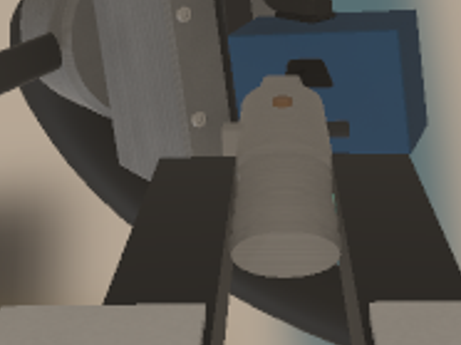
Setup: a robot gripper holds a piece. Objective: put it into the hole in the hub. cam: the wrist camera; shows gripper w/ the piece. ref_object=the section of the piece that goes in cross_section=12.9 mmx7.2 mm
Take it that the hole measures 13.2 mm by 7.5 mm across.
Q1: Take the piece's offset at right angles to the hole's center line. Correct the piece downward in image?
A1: No
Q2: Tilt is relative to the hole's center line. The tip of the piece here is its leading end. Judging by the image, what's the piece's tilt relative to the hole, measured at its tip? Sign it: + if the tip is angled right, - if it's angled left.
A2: -20.2°
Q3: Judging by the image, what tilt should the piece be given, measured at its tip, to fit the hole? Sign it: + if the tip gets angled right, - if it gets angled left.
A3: 20.2°
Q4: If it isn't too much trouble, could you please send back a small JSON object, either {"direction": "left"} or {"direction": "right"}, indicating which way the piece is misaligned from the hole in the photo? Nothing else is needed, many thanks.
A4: {"direction": "left"}
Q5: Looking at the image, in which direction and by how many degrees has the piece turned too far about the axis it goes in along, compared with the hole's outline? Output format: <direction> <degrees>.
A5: clockwise 5.6
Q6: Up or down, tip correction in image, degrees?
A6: Up 4.0°
